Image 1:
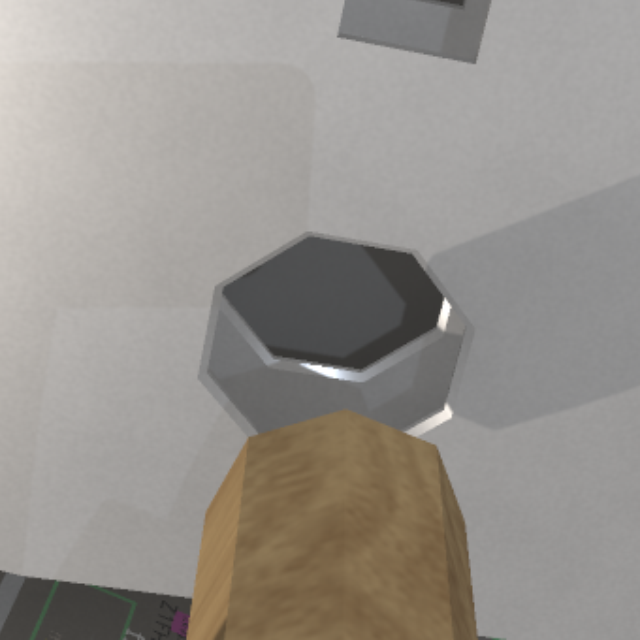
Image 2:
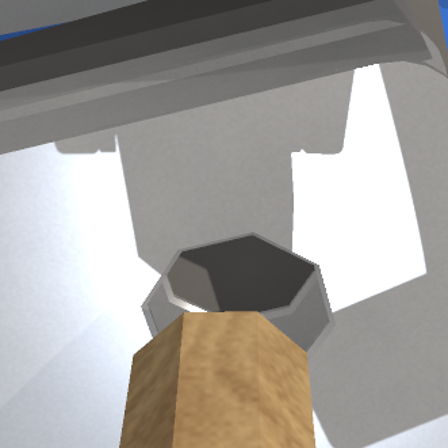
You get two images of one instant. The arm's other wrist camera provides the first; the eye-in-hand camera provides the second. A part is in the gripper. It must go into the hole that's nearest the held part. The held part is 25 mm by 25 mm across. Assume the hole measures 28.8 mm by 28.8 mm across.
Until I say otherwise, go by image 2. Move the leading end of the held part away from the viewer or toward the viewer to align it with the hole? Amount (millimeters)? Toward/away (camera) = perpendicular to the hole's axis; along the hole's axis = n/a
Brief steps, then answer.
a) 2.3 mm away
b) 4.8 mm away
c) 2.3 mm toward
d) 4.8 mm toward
Image 2: tip at (220, 382), hole at (239, 315)
Image 1: tip at (336, 516), hole at (336, 353)
Let g be the gap along the axis, d the offset away from image 2's camera, and s the offset to the right in image 2
s ≈ -2.8 mm
In image 2 it looks 9.4 mm out along the axis: 0.6 g + 0.8 d + 0.01 s = 9.4
In image 1 it looks 16.8 mm out along the axis: 0.55 g - 0.76 d - 0.36 s = 16.8
Solving: g = 22.1 mm, d = -4.8 mm
Answer: b
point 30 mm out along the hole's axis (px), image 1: (332, 523)
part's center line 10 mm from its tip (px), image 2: (219, 432)
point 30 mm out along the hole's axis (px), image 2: (239, 447)
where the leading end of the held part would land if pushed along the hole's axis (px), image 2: (223, 292)
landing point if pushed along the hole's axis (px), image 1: (339, 393)
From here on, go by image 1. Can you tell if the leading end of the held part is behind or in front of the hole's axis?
behind
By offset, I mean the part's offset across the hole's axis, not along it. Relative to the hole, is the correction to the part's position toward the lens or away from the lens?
Toward the lens
